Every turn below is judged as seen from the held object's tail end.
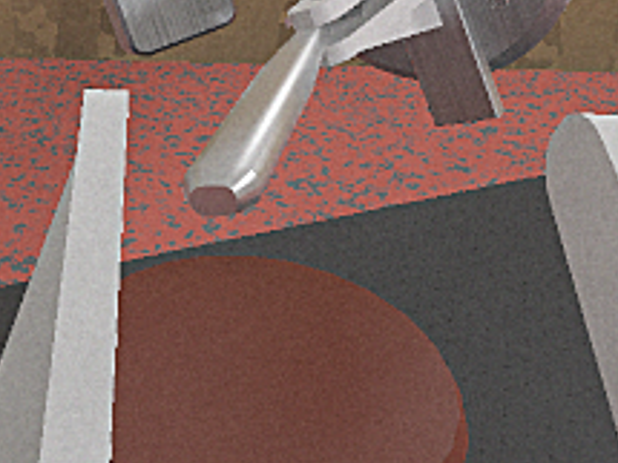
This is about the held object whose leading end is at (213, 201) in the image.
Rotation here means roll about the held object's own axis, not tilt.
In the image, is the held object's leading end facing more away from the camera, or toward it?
Toward

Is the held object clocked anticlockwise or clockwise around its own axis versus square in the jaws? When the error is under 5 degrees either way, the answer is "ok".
Anticlockwise
